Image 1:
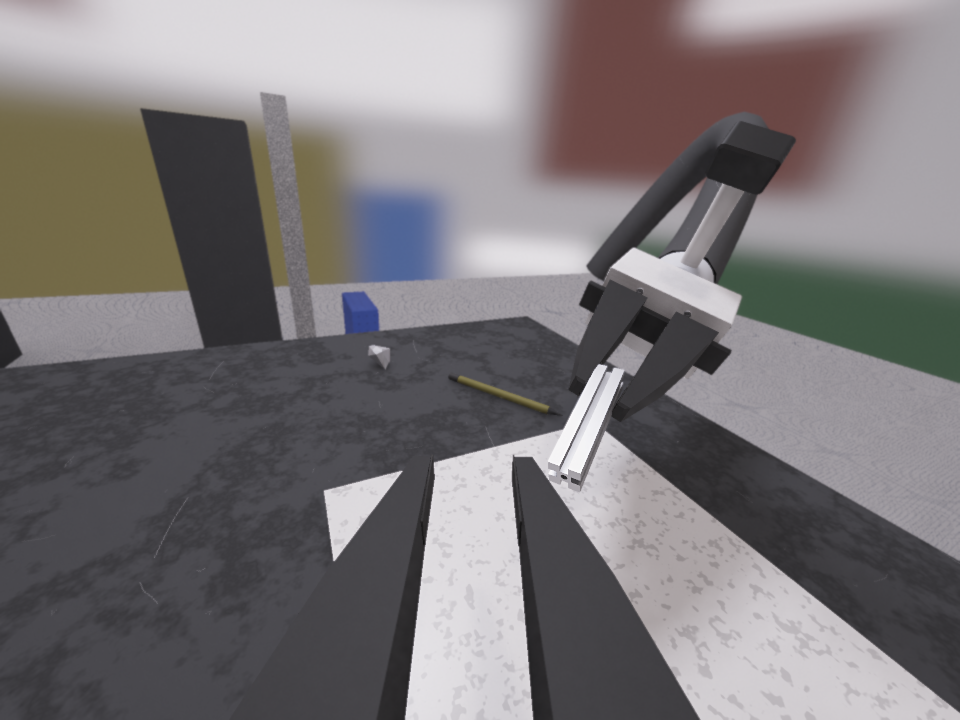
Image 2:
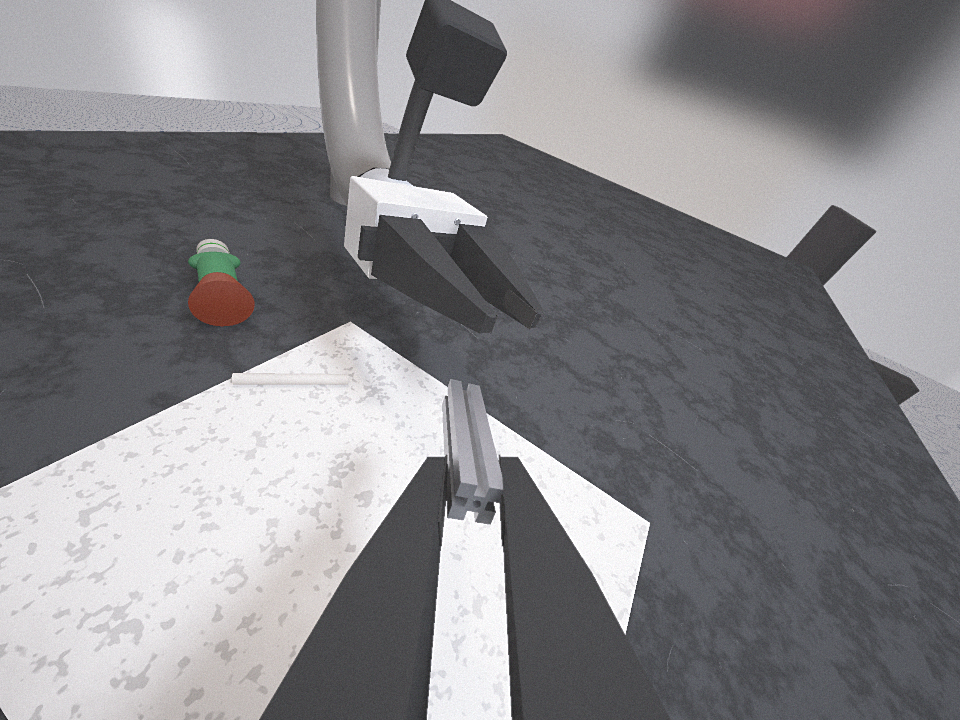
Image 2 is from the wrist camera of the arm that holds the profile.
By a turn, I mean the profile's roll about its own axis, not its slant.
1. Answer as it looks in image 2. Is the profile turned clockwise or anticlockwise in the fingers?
clockwise

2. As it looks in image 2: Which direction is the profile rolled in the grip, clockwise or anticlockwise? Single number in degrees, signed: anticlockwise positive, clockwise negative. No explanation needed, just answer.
-18
